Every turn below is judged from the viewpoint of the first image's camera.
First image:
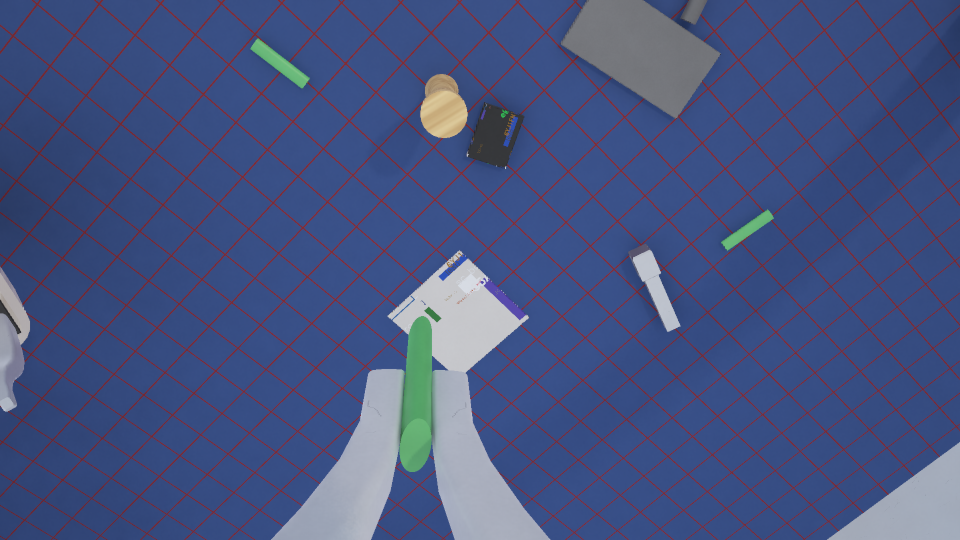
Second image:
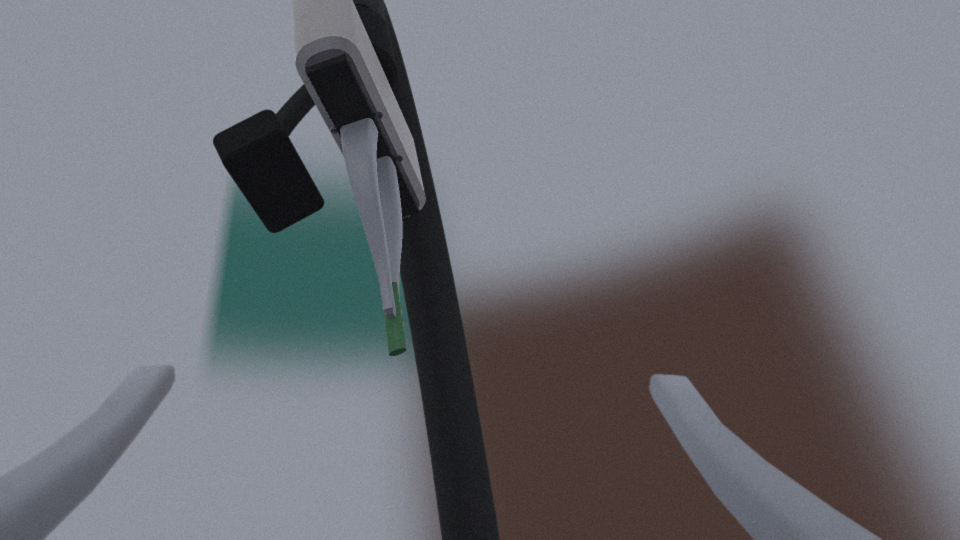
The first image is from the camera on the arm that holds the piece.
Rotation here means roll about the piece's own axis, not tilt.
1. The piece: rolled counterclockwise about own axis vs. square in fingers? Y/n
No
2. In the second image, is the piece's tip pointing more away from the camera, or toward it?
Toward
